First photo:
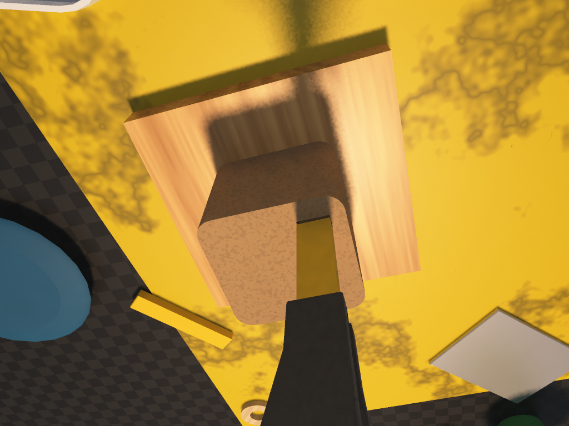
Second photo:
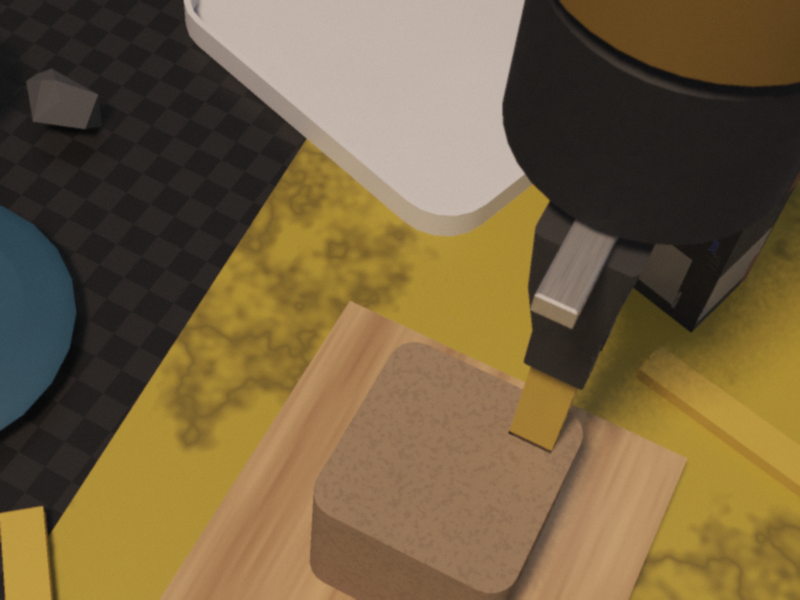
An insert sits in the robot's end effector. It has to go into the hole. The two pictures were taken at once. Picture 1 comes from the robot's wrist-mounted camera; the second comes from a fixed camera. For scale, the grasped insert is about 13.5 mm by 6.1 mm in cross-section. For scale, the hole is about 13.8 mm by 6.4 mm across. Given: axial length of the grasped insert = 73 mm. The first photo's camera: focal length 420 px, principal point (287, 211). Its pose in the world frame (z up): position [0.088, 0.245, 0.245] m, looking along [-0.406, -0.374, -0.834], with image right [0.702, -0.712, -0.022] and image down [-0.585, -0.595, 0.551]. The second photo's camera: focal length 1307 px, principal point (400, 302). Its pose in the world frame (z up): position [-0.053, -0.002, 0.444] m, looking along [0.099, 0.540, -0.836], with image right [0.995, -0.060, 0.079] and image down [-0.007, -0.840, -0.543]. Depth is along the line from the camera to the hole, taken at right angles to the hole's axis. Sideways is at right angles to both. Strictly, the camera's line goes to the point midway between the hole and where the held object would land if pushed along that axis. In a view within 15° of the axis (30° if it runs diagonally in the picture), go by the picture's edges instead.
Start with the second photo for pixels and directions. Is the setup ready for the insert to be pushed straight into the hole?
Yes. It's lined up and straight, so push it straight in.
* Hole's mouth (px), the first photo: (314, 224)
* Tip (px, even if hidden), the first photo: (314, 226)
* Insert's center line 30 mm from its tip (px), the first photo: (317, 276)
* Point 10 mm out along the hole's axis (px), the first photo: (315, 239)
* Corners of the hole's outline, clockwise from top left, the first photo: (296, 221), (329, 214), (332, 227), (300, 234)
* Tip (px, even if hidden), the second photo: (534, 433)
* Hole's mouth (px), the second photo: (533, 435)
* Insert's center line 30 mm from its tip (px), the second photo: (552, 383)
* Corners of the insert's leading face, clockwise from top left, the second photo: (518, 417), (556, 435), (550, 449), (511, 430)
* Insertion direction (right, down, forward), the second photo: [-0.08, 0.54, 0.84]
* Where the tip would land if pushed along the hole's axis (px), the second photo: (533, 435)
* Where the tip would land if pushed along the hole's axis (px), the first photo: (314, 224)

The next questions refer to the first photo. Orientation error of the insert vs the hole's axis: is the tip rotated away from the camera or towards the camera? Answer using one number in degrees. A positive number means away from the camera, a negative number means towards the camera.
0
